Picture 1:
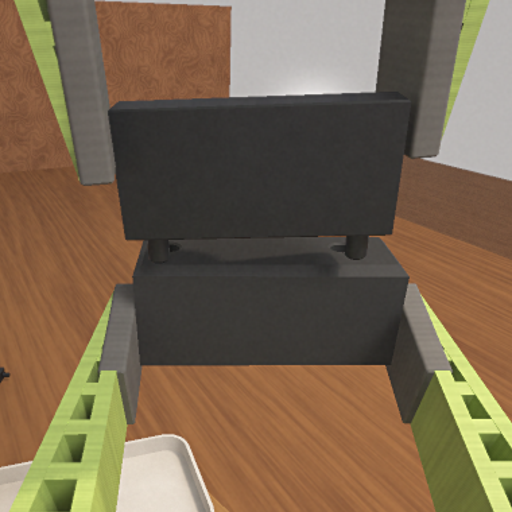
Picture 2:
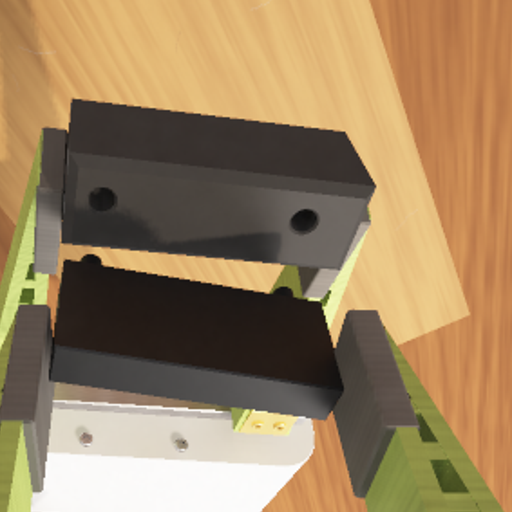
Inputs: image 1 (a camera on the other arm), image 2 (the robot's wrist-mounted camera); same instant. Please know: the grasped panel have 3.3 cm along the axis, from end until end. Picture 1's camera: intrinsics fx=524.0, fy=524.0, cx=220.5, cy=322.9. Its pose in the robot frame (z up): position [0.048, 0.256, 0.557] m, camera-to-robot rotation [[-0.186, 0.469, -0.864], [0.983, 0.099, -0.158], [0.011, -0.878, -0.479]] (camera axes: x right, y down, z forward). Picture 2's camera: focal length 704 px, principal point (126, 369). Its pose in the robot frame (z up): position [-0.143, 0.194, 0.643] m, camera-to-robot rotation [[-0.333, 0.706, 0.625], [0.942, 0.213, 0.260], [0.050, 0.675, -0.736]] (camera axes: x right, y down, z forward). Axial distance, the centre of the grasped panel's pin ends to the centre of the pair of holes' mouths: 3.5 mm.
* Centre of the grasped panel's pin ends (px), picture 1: (256, 258)
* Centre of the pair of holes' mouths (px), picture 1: (255, 247)
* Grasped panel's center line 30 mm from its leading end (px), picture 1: (255, 119)
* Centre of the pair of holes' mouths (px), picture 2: (204, 211)
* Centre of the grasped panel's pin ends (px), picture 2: (188, 277)
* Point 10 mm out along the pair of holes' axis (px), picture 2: (210, 238)
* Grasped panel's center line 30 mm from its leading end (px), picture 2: (196, 373)
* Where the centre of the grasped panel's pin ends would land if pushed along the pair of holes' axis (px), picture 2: (186, 268)
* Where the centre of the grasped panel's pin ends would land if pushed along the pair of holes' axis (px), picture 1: (255, 272)
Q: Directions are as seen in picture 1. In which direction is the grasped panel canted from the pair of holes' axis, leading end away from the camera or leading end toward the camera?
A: Away
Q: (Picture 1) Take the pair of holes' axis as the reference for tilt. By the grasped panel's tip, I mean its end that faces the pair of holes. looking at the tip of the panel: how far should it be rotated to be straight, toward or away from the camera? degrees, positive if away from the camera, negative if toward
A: -2°
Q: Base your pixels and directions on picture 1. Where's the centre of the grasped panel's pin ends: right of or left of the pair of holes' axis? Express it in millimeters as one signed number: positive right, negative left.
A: 0.4
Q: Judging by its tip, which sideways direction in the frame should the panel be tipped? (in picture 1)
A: Left
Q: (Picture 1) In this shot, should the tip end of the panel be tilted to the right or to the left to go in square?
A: It should be tilted to the left.
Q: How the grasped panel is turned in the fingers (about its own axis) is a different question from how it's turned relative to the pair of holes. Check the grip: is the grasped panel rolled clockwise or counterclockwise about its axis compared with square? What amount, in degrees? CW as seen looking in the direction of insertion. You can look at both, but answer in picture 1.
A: Clockwise, 11°
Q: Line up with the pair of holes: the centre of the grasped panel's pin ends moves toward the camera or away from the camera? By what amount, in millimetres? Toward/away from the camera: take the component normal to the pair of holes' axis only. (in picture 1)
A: Away, 15.1 mm
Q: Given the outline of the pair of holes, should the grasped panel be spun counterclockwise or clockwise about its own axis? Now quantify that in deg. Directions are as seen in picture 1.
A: Counterclockwise, 3°
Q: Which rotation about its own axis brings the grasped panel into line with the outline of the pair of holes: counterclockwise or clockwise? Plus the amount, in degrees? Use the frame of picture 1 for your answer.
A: Counterclockwise, 3°
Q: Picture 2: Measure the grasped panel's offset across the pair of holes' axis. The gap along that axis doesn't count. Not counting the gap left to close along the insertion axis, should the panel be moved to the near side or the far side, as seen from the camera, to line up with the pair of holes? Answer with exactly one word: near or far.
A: near
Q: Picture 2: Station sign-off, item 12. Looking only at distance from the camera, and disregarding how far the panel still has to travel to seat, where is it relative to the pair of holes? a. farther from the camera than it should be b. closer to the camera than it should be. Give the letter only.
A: a
